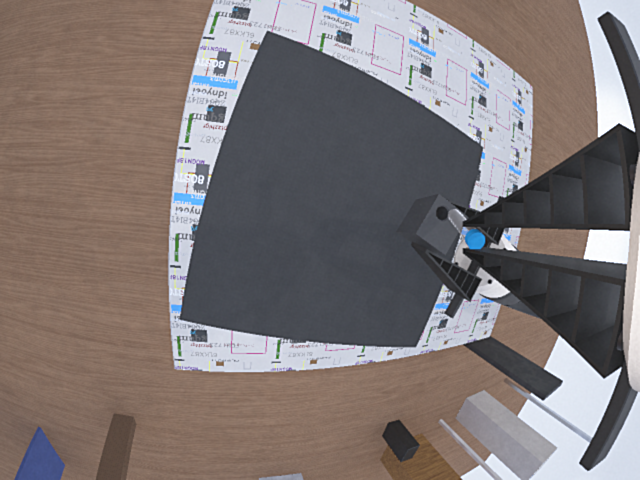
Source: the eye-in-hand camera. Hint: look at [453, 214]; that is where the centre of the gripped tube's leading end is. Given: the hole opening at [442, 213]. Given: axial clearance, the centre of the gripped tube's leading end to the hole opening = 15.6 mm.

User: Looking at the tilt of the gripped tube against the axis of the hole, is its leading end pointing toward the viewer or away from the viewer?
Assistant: Away
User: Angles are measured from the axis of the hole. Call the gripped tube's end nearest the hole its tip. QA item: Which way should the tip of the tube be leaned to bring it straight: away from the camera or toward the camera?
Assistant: The tip should be leaned 12.2° toward the camera.
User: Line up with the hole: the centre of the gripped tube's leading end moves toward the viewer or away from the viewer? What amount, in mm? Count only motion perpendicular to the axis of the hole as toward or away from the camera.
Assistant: Toward, 0.4 mm
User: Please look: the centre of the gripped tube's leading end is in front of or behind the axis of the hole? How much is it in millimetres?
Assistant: Behind, 0.4 mm
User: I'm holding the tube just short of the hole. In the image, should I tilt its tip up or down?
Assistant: Down
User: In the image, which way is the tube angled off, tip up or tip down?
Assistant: Tip up
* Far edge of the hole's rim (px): [448, 212]
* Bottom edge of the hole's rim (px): [443, 220]
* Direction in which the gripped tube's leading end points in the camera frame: [0.16, -0.37, 0.92]
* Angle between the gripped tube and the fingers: 23.2 degrees
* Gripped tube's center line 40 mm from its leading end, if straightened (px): [488, 212]
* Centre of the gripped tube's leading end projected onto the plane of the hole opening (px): [443, 215]
